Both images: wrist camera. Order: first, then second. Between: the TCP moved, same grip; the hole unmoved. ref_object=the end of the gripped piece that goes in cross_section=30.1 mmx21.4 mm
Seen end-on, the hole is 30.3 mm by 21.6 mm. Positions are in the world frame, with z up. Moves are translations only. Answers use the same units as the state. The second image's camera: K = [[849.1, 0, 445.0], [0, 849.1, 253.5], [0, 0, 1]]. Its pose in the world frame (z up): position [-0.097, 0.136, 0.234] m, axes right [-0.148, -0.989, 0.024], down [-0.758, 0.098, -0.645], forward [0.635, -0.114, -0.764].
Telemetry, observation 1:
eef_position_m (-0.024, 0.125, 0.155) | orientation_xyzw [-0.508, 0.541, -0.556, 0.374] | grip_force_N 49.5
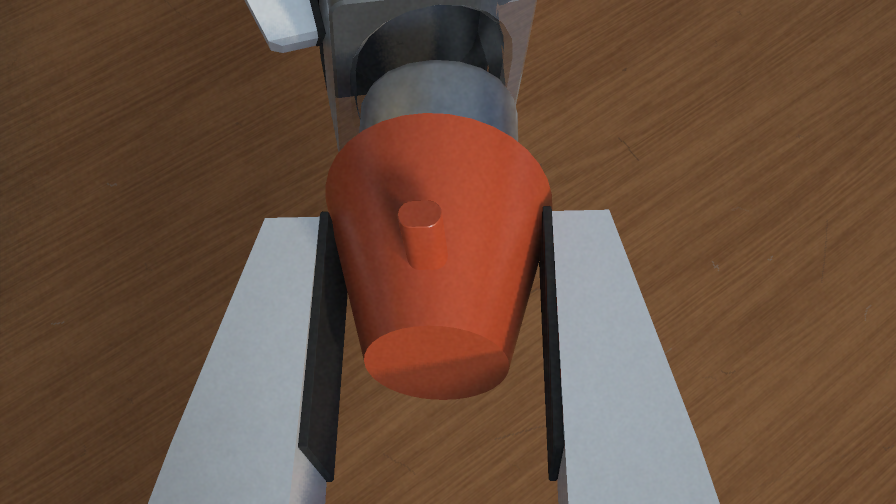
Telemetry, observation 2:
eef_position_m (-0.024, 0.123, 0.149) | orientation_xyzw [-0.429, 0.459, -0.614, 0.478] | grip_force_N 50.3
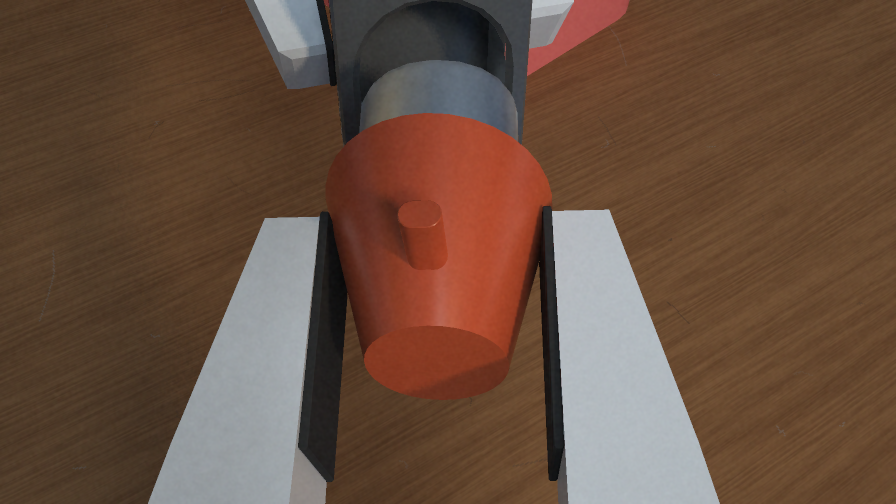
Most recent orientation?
[-0.429, 0.459, -0.614, 0.478]

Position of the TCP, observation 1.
(-0.024, 0.125, 0.155)
